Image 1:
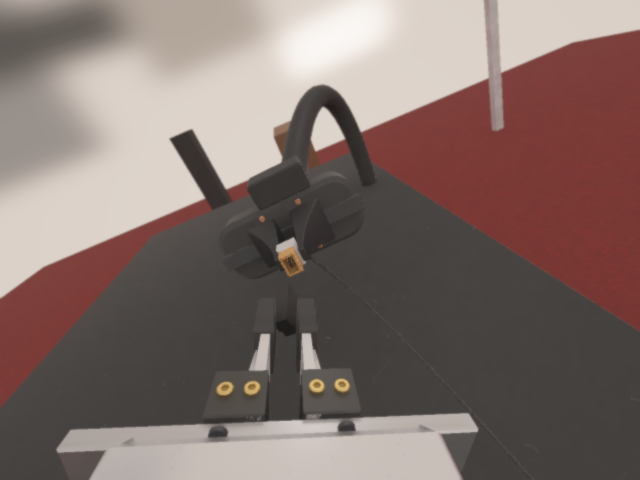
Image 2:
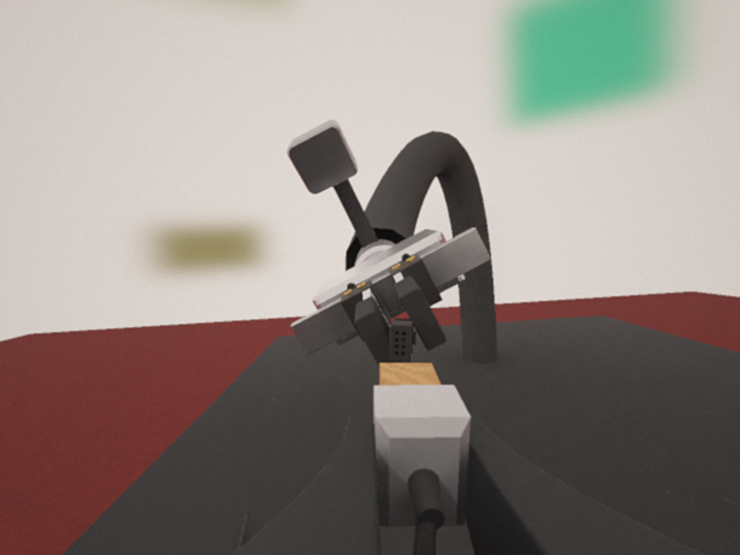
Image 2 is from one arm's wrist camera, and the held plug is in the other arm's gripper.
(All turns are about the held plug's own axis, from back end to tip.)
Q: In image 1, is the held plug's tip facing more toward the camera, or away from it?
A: Away
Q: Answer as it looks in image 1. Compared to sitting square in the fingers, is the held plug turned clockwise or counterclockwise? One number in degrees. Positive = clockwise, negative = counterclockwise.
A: -29.7
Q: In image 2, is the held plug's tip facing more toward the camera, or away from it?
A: Toward
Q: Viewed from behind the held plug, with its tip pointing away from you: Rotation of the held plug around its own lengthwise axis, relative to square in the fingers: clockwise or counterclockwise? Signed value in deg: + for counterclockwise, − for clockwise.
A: 29.7
